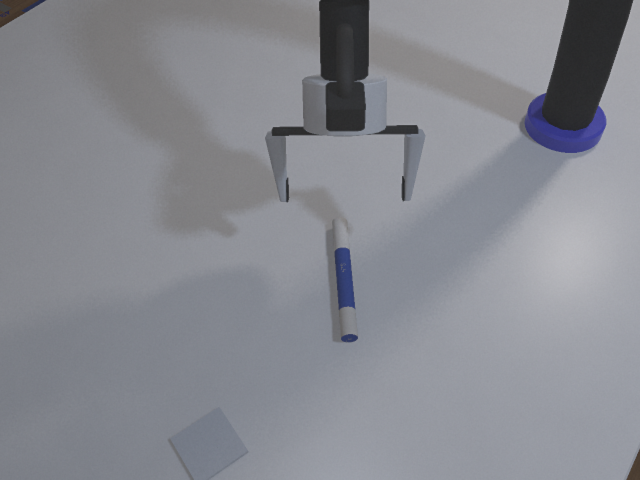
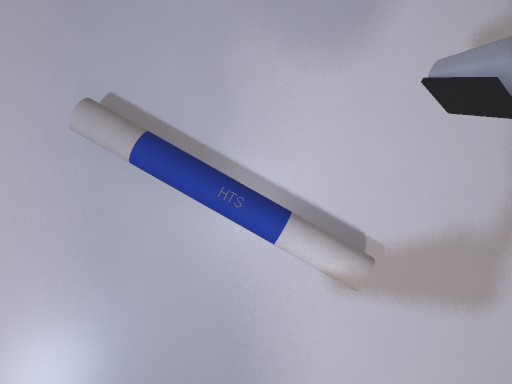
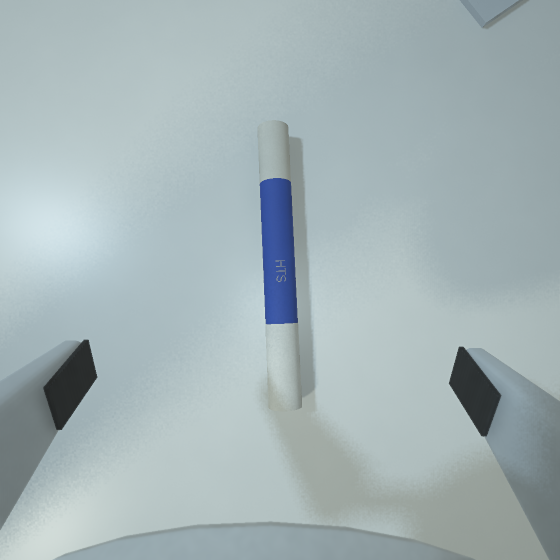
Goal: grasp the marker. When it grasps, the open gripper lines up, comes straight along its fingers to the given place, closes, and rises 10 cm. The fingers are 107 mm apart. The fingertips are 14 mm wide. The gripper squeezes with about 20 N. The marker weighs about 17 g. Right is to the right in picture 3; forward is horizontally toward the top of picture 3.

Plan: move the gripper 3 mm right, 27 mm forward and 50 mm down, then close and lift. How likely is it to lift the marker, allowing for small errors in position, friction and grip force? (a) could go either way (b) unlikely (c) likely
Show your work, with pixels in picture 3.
Open fingertips: (159, 282) and (402, 287)
Their height above the table: 28 mm
Way in: clear.
Between the pads: nothing. They close 10 mm short of it.
Answer: b
